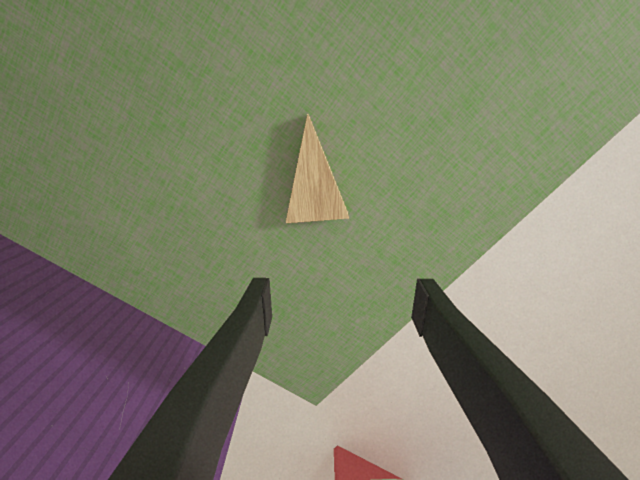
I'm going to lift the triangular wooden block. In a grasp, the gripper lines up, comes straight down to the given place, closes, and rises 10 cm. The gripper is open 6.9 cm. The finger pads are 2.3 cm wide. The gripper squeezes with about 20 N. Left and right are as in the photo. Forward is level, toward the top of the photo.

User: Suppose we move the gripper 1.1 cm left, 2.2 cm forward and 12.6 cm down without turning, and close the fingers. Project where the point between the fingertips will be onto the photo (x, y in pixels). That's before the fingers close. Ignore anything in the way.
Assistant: [320, 190]

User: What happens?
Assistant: It's held firmly, and lifts cleanly.
